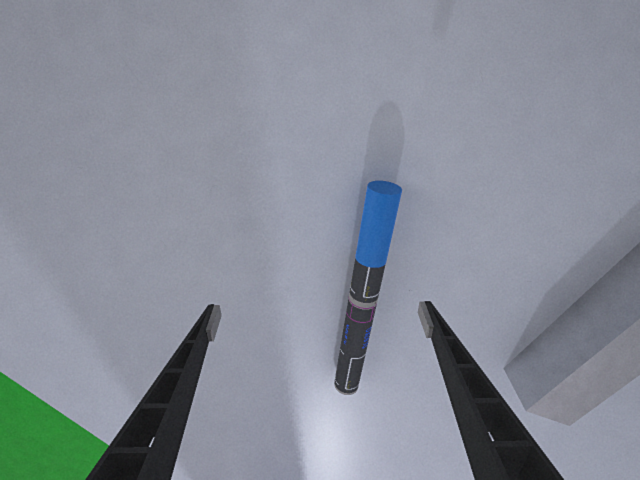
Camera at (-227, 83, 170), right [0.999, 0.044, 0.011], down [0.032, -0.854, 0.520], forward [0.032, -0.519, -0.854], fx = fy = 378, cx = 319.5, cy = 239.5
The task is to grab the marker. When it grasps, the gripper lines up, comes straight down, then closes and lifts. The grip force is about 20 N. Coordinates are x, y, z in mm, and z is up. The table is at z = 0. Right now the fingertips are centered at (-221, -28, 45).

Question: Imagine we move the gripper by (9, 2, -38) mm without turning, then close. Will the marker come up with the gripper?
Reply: Yes
